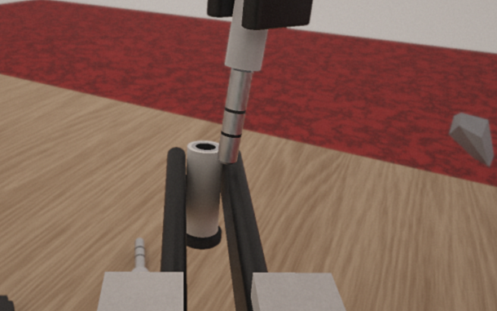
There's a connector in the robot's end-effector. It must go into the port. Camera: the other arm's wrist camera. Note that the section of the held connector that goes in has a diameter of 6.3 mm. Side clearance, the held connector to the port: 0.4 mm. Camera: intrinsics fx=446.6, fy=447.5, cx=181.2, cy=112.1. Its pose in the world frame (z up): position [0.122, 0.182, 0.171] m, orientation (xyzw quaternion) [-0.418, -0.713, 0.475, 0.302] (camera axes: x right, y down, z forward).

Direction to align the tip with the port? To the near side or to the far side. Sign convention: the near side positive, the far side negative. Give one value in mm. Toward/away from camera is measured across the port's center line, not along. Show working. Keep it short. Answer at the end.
Tip at (226, 161), port at (205, 146)
Gap along the axis ≈ 0.3 mm
Pushed straight in, it lands at (226, 162)
Its miss has a component of 14.4 px to the near side
Scale that way ≈ 1.08 px/mm
Offset = 14.4 / 1.08 = 13.3 mm
Answer: -13.3
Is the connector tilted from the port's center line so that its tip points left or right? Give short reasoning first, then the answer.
Tip at (226, 161)
30 mm back along its center line: (242, 66)
If it were straight, that would be at (233, 66)
The difference has a component of 8.9 px right
At about 3.43 px/mm, that's 8.9 / 3.43 = 2.6 mm
Its rear end leans asin(2.6 / 30) = 5° that way, so its tip points left
Answer: left
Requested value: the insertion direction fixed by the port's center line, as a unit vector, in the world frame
[0.10, 0.04, -0.99]
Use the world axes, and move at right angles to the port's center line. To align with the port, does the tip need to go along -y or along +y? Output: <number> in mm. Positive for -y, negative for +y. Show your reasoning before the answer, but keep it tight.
Move right ≈ -7.0 mm, along [-0.38, 0.93, 0.00]
Move to the far side ≈ 13.3 mm, along [-0.92, -0.37, -0.11]
y: -7.0 × 0.93 + 13.3 × -0.37 = -11.4 mm
Answer: 11.4
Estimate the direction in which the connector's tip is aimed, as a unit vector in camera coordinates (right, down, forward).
[-0.13, 0.95, 0.27]
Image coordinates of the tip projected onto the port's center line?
(205, 145)
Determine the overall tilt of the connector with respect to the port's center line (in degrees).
5 degrees
